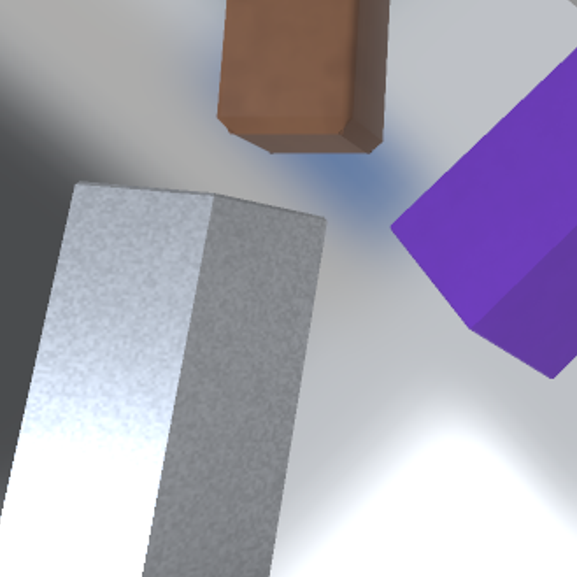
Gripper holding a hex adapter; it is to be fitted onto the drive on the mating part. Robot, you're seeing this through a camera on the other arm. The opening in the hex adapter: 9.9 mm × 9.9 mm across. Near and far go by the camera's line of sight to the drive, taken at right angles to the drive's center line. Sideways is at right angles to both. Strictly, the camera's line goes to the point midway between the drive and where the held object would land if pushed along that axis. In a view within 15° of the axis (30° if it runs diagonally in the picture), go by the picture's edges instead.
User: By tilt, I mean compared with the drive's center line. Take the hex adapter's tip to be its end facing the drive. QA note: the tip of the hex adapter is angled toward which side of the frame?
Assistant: Right
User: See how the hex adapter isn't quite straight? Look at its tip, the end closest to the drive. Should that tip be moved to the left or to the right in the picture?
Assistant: Left
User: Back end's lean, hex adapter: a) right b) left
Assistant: b
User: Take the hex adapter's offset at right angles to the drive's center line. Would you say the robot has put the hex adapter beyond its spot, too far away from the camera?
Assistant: Yes
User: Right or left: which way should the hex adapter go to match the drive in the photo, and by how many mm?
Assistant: Right, 7.0 mm
